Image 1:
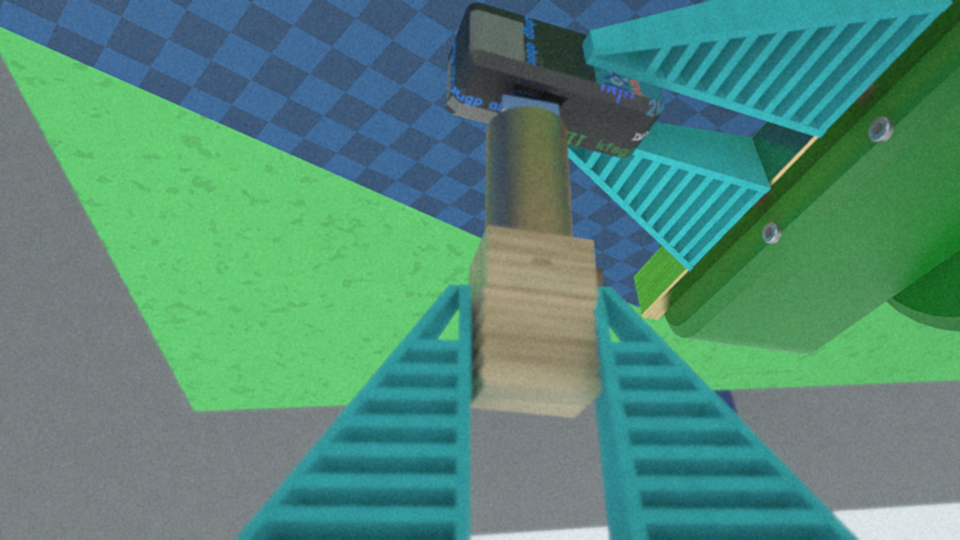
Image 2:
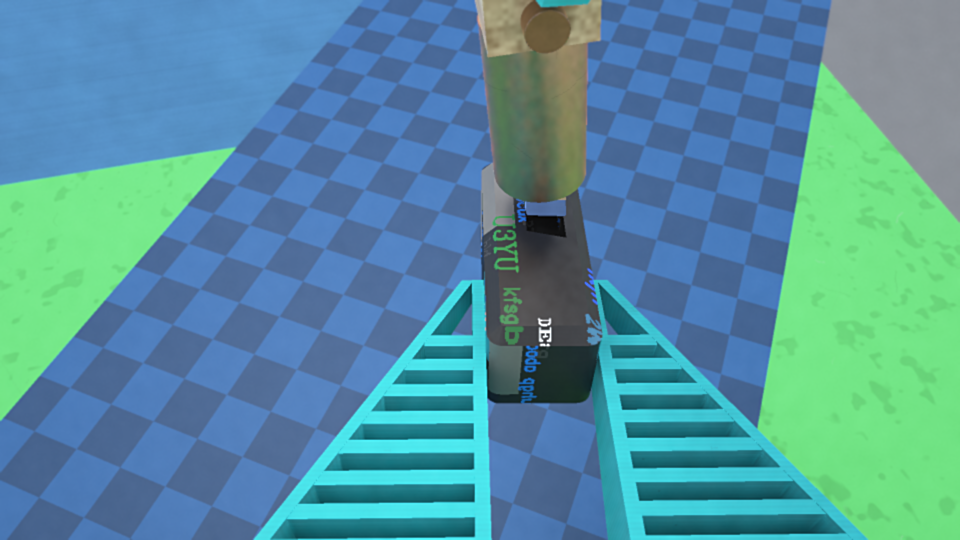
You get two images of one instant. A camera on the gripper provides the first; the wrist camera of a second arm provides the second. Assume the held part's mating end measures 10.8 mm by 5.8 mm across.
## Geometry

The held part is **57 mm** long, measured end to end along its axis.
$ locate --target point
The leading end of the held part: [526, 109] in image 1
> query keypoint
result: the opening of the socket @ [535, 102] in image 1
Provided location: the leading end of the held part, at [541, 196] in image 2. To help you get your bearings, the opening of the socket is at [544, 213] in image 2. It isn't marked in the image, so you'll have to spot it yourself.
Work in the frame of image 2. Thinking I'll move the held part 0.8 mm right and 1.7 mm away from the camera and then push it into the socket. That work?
Not yet. That move goes the wrong way. Tilt the held part's tail end 6° right and 2° away from the camera, pivoting on its tip. Roll it 6° clockwise, as seen from its tail end. Move the held part 0.8 mm right and 1.7 mm towards the camera. Then push it straight in.
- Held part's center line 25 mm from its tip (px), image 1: [528, 222]
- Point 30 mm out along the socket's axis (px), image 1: [543, 225]
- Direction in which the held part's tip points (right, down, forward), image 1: [0.02, -0.87, 0.49]
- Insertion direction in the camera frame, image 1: [0.00, -0.81, 0.59]
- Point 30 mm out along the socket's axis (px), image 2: [562, 40]
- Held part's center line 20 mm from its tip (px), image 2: [535, 89]
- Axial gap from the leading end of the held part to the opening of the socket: 2.1 mm
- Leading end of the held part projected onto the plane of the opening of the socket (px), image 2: [540, 206]
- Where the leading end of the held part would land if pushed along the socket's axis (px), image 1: [525, 102]
